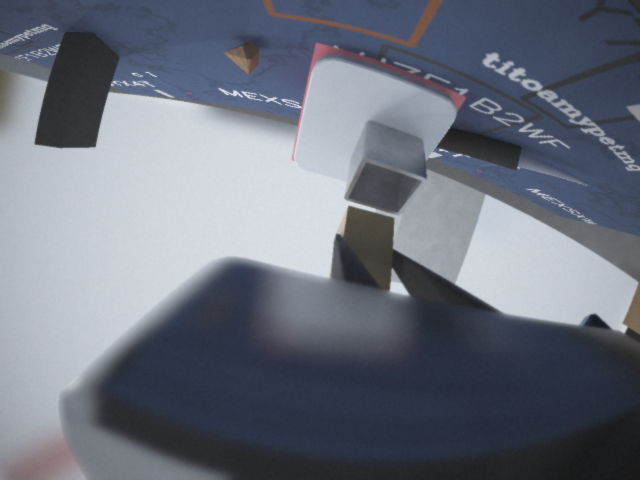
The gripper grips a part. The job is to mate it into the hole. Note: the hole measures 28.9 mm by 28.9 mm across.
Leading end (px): (364, 223)
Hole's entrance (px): (383, 189)
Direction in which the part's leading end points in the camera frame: [0.18, -0.86, 0.49]
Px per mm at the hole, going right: 2.0
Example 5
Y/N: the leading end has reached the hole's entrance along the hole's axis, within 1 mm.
Yes
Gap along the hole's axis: 0.1 mm
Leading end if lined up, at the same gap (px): (383, 189)
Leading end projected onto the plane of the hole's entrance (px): (364, 223)
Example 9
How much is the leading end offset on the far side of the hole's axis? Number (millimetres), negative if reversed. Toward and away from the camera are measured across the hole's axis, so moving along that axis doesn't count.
31.8
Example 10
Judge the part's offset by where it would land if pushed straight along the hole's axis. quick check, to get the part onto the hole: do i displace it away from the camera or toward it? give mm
toward the camera, 31.8 mm
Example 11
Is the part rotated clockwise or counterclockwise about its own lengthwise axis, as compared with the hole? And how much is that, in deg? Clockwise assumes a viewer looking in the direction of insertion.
2° counterclockwise
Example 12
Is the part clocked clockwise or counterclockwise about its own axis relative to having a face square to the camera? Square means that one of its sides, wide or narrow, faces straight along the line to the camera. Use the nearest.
Clockwise
